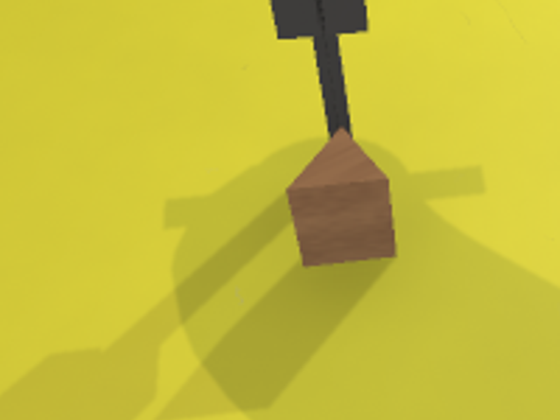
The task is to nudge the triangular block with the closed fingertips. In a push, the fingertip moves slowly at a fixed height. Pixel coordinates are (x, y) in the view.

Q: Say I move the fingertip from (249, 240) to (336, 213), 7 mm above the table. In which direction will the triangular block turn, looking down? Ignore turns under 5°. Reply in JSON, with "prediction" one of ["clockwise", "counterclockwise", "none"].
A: {"prediction": "clockwise"}
